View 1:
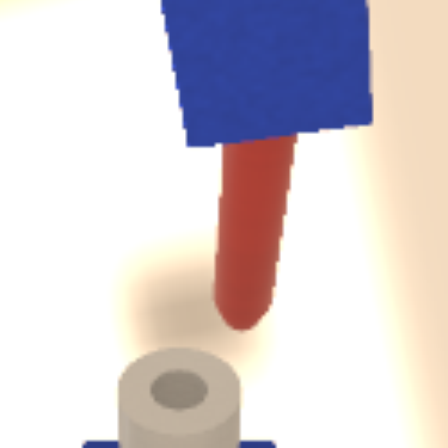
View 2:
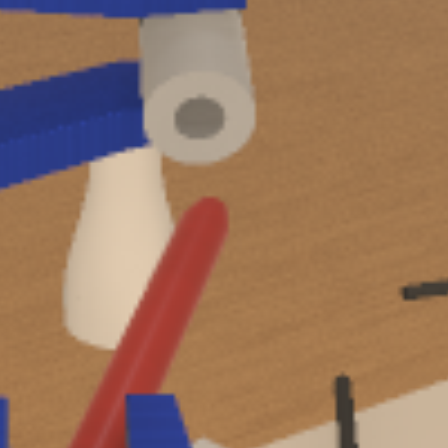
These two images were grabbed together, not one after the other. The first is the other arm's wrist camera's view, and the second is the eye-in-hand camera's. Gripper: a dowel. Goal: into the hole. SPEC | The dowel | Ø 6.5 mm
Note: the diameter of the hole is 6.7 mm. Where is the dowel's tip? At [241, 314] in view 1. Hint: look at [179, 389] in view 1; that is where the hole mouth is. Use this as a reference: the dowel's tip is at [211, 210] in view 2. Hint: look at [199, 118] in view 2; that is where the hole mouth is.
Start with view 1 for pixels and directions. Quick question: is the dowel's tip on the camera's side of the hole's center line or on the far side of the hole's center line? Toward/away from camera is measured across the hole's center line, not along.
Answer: far side
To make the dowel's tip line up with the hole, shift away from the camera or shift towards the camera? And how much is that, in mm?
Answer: towards, 2 mm
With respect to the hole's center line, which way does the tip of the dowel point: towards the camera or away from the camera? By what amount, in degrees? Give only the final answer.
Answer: away, 19.3°
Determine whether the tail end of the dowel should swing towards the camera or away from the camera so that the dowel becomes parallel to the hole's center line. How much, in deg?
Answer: away, 19.3°
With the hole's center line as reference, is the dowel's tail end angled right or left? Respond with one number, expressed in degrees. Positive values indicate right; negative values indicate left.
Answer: 1.1
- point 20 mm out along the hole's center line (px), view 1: [179, 252]
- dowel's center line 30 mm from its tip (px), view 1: [259, 142]
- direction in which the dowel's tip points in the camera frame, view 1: [-0.01, 0.49, 0.87]
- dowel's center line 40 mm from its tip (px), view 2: [110, 428]
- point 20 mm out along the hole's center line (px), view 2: [208, 214]
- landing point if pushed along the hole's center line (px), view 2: [206, 161]
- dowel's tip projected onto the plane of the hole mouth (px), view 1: [238, 381]
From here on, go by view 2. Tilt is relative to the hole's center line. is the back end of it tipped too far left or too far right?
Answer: left
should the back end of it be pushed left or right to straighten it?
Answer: right
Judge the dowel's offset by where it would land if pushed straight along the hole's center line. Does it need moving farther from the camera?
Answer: No.
